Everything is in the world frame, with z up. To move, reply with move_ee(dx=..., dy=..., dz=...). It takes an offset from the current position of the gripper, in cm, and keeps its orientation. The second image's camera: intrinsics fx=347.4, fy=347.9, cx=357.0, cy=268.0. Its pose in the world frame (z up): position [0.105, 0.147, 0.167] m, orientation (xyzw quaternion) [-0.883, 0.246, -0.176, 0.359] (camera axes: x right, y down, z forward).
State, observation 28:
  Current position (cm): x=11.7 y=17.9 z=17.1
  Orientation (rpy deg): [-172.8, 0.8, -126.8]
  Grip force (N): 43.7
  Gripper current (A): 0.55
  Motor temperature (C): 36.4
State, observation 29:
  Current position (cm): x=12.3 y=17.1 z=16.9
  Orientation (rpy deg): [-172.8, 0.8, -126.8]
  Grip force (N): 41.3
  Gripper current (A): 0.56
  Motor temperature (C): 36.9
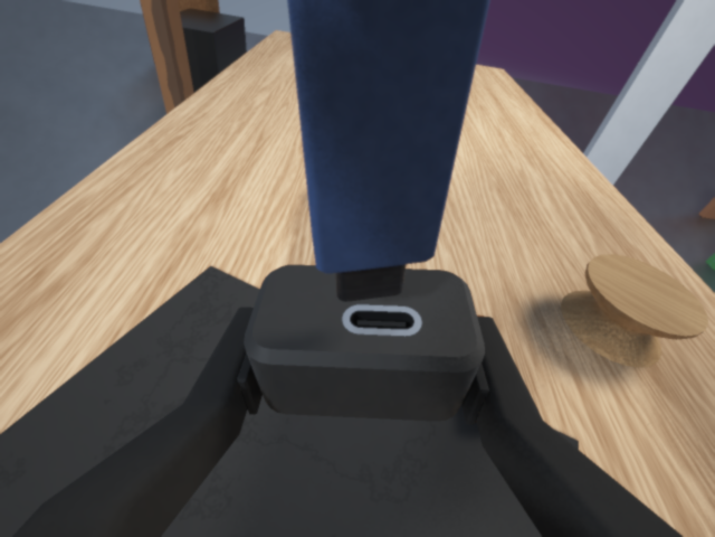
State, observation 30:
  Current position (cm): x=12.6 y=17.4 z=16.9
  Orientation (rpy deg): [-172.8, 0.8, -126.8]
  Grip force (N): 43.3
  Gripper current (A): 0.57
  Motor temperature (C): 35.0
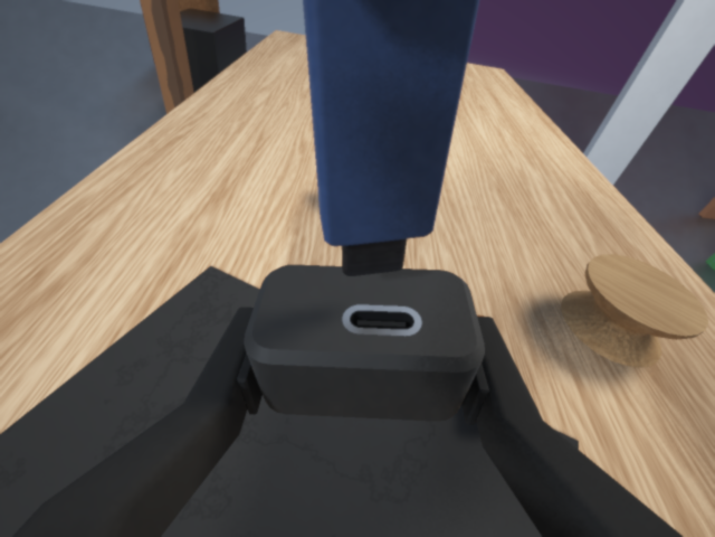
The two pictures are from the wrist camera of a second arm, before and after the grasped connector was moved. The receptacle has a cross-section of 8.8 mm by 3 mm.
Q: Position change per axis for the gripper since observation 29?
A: x=0.3 y=0.3 z=0.0
